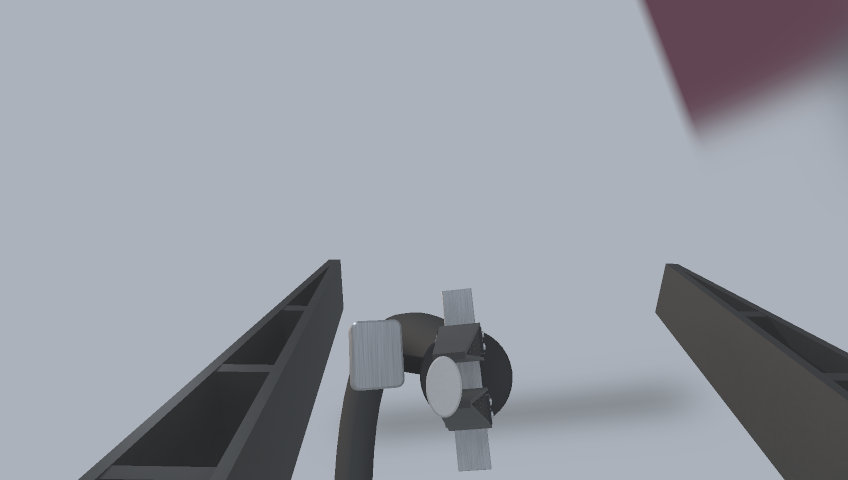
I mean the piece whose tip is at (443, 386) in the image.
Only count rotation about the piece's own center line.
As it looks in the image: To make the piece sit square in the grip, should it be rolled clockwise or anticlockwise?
anticlockwise

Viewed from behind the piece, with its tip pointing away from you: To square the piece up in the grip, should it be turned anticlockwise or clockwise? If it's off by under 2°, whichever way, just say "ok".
clockwise

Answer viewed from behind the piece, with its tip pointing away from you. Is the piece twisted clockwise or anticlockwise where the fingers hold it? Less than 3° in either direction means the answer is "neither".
anticlockwise

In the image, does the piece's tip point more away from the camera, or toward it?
toward
